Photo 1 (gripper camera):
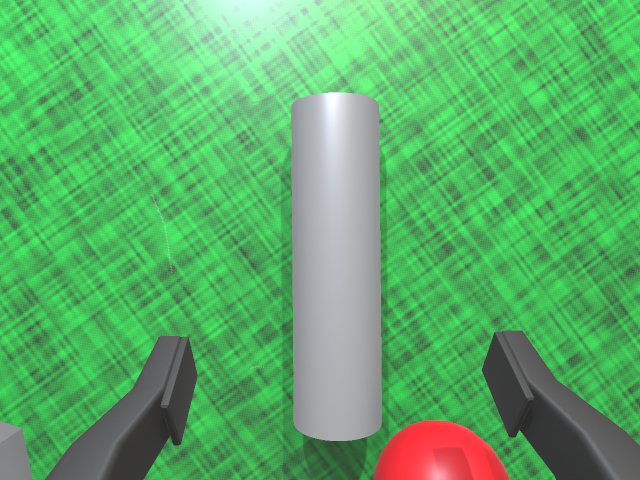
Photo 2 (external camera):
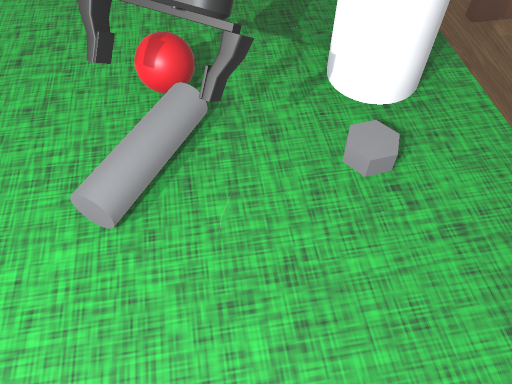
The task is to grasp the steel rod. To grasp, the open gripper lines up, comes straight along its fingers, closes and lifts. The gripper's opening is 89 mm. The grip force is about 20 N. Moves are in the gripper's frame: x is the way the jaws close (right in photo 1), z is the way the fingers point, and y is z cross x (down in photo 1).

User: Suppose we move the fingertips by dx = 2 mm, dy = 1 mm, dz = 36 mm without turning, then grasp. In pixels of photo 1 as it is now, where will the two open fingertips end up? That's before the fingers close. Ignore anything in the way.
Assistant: (221, 280) and (459, 277)

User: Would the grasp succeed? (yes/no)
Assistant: no

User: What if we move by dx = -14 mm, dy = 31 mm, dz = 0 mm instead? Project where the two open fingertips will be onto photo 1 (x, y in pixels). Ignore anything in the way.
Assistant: (166, 418) and (426, 412)

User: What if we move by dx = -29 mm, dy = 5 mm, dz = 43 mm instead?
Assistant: (143, 276) and (372, 273)
